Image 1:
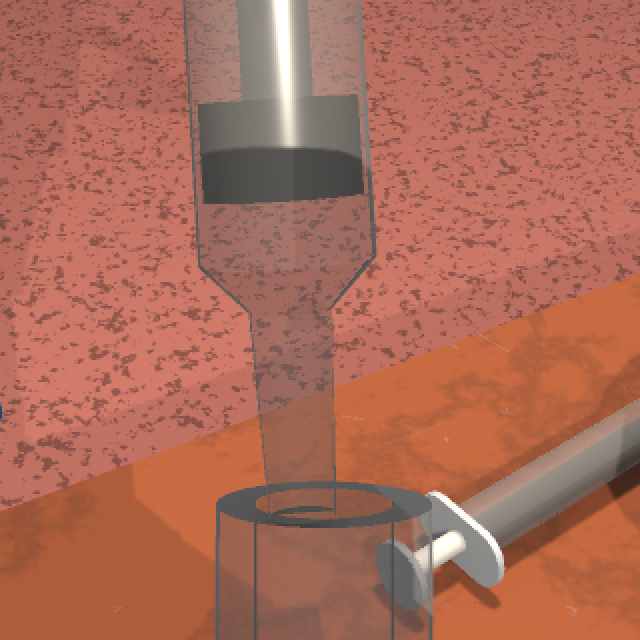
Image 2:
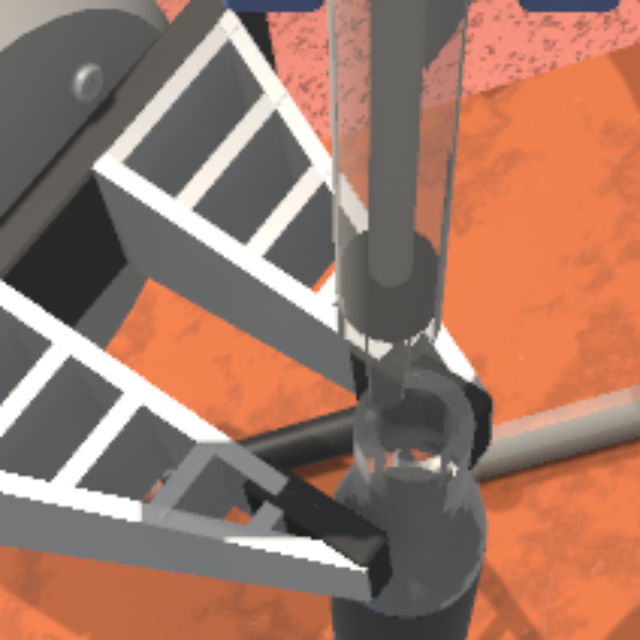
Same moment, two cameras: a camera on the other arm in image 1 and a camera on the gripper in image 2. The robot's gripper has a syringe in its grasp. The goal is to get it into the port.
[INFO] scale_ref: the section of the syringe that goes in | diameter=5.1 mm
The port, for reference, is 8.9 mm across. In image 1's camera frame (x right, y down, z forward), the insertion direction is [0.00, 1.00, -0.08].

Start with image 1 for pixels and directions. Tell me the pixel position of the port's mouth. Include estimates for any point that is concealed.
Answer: (324, 502)

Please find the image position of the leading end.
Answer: (302, 514)

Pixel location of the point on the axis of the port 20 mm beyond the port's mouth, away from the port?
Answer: (324, 187)

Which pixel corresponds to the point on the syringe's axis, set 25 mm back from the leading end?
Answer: (277, 102)

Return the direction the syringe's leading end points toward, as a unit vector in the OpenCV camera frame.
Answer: [0.06, 1.00, -0.04]

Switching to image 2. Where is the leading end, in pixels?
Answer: (386, 392)

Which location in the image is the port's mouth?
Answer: (414, 424)

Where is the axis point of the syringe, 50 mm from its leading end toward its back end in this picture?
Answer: (395, 100)

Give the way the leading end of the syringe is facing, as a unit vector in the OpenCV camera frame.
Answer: [0.00, 0.35, 0.94]

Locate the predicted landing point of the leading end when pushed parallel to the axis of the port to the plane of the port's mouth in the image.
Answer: (386, 393)

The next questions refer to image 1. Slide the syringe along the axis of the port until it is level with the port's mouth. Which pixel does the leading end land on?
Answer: (302, 519)

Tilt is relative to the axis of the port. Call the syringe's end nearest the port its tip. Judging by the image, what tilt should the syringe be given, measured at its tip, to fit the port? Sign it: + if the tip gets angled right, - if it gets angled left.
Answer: -4°

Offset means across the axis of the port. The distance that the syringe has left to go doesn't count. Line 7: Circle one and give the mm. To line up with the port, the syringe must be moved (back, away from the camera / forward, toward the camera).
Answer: Back, away from the camera, 5 mm

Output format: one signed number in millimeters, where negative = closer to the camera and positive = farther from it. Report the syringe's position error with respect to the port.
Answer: -5

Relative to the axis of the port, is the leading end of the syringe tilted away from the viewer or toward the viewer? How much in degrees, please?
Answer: away, 2°

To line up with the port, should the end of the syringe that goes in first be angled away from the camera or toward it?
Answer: toward
